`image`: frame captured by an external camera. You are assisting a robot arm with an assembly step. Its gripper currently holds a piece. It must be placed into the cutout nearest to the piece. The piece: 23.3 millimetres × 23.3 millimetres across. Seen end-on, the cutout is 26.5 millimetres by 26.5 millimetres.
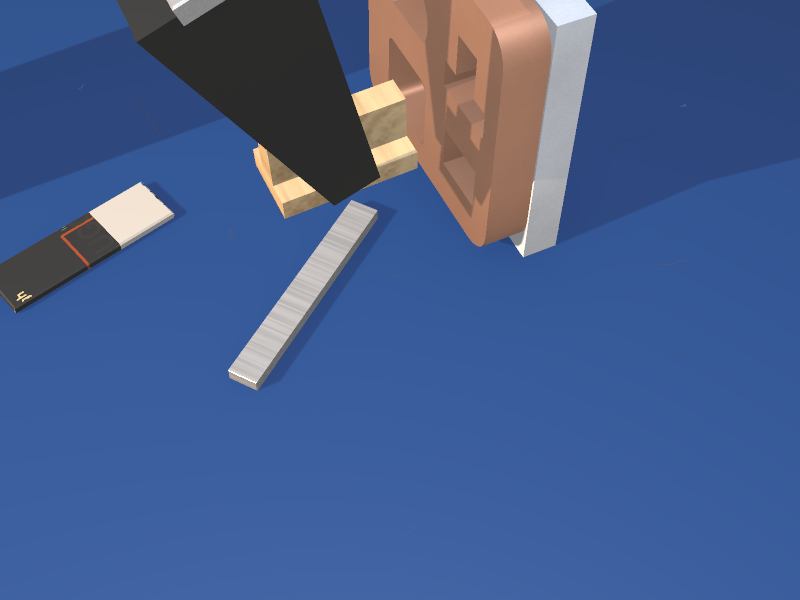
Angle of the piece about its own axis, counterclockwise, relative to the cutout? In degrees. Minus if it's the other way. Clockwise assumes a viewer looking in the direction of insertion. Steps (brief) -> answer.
Across its leading end, its midline runs from [383, 91] to [417, 142]
Matched to the cutout, that would run from [383, 91] to [417, 141]
So it's rolled about 2° clockwise
Final answer: -2
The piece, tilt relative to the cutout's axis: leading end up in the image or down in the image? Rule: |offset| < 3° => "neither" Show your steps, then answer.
Leading end at [400, 116]
30 mm back along its center line: [308, 150]
If it were straight, that would be at [308, 146]
The difference has a component of 3.7 px down in the image
At about 3.42 px/mm, that's 3.7 / 3.42 = 1.1 mm
Its rear end leans asin(1.1 / 30) = 2° that way, so its leading end points up in the image
Final answer: neither
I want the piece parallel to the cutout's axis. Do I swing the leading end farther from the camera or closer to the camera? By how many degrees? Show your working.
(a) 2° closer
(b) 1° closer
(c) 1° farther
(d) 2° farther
Leading end at [400, 116]
30 mm back along its center line: [308, 150]
If it were straight, that would be at [308, 146]
The difference has a component of 1.0 px farther from the camera
At about 0.81 px/mm, that's 1.0 / 0.81 = 1.2 mm
Its rear end leans asin(1.2 / 30) = 2° that way, so its leading end points closer to the camera
Final answer: d
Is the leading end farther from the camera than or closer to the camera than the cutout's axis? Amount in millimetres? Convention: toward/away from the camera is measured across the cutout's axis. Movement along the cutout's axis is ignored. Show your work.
Leading end at [400, 116], cutout at [465, 80]
Gap along the axis ≈ 23.3 mm
Pushed straight in, it lands at [468, 93]
Its miss has a component of 0.5 px farther from the camera
Scale that way ≈ 1.22 px/mm
Offset = 0.5 / 1.22 = 0.4 mm
Final answer: Farther, 0.4 mm
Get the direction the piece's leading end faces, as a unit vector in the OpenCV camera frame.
[0.90, -0.37, 0.22]
